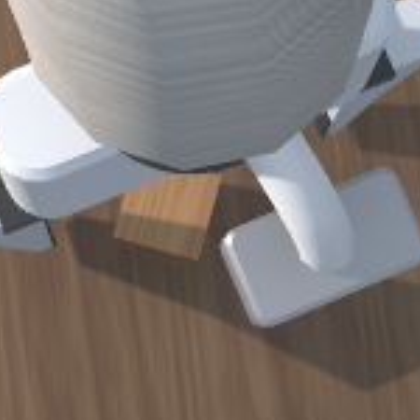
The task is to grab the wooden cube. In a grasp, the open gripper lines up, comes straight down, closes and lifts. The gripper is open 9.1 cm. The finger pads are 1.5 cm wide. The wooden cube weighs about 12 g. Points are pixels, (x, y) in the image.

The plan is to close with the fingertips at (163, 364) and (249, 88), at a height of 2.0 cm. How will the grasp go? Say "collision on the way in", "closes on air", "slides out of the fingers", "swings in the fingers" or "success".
success
